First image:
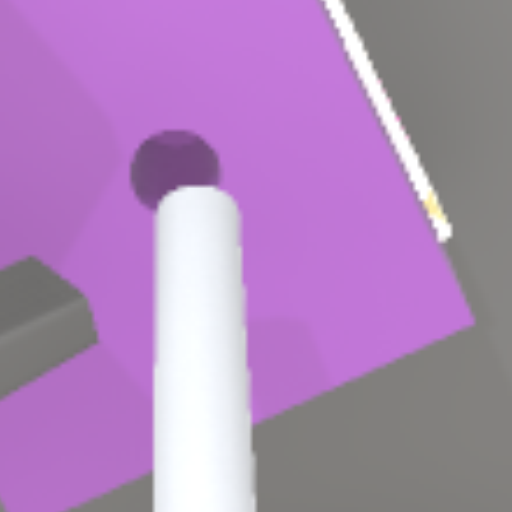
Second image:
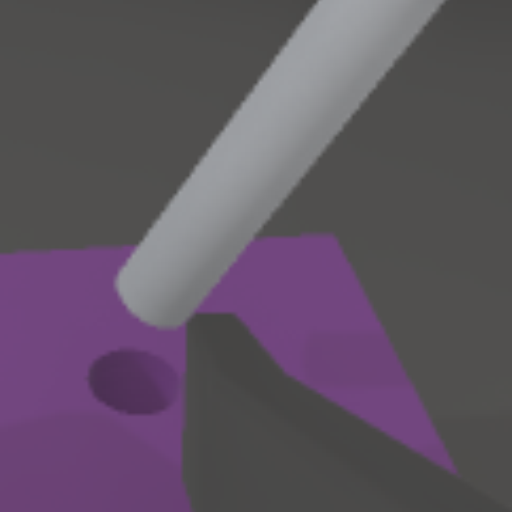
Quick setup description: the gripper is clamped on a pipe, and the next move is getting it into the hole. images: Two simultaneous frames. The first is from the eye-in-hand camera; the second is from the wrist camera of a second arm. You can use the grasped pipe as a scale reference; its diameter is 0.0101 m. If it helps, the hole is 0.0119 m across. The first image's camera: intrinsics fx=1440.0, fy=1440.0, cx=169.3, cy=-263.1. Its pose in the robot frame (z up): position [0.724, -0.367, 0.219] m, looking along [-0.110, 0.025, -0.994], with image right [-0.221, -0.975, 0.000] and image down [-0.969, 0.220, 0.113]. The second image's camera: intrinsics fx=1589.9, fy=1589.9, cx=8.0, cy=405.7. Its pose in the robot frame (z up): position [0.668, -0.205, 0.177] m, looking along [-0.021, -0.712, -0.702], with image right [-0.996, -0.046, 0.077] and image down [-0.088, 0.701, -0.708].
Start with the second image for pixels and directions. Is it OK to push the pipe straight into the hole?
No. Tilt the pipe's rear end 21° left, pivoting on its tip. Shift the pipe 0.3 cm toward the camera. Then push it straight in.
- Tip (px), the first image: (197,215)
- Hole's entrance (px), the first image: (175,173)
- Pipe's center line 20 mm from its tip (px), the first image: (200,354)
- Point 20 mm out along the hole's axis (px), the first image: (176,244)
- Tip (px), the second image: (153,295)
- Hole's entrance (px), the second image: (134,381)
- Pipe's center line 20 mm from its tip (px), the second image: (238,185)
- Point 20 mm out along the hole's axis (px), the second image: (157,258)
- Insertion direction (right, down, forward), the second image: [-0.08, 0.71, 0.70]
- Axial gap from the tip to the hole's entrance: 1.2 cm
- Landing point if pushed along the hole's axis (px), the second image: (139,368)
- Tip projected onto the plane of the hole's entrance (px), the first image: (196,174)
